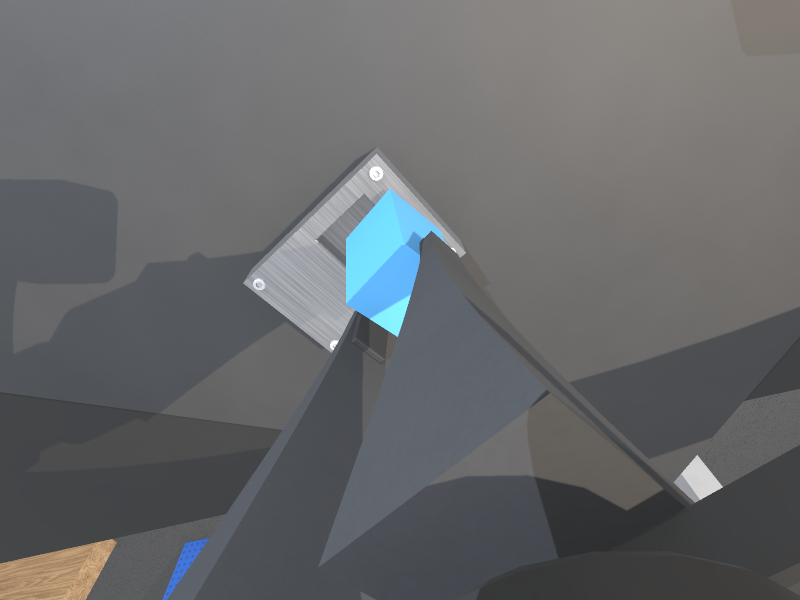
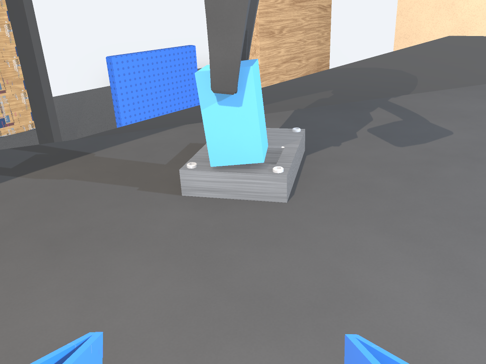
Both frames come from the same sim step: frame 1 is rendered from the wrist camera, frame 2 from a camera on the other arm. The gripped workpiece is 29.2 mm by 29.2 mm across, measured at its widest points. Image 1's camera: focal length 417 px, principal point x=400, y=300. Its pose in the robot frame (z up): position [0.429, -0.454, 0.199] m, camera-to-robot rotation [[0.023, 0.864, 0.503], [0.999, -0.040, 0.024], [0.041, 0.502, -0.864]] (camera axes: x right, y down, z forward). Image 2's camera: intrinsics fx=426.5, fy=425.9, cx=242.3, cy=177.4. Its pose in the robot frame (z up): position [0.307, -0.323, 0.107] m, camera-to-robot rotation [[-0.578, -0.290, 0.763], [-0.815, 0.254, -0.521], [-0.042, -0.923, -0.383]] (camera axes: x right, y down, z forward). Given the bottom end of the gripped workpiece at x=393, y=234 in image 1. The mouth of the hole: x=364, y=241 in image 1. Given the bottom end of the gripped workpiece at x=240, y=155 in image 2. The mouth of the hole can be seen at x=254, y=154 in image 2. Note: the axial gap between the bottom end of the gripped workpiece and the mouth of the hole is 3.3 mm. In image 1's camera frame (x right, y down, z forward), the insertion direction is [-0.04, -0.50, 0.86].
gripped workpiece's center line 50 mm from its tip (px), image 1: x=406, y=296
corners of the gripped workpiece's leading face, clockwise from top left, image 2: x=220, y=149, x=268, y=145, x=263, y=162, x=210, y=166
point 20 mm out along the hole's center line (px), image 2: x=253, y=121
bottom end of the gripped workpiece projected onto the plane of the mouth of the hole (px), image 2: x=240, y=161
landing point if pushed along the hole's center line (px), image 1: x=392, y=231
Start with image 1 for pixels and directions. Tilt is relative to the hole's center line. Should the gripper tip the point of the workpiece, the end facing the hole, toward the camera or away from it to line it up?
Away from it
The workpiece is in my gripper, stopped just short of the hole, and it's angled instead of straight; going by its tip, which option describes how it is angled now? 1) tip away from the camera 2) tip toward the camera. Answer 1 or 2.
2
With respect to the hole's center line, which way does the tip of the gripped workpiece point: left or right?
left
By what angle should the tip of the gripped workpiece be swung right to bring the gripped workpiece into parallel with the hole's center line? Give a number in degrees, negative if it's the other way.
+4
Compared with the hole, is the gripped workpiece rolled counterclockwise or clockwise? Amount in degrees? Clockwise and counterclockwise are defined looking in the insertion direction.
counterclockwise, 6°
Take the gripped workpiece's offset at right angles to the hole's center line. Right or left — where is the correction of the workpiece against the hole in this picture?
Left
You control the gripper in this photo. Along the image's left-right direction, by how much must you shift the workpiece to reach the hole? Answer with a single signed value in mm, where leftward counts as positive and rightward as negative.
+12.9 mm
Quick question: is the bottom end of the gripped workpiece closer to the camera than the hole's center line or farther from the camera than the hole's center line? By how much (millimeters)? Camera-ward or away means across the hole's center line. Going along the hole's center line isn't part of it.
closer, 5.1 mm
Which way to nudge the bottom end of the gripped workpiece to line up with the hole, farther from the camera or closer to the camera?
farther
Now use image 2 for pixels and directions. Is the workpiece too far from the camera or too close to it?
Too close to the camera, by 11.2 mm.
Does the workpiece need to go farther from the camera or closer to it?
Farther from the camera, by 11.2 mm.
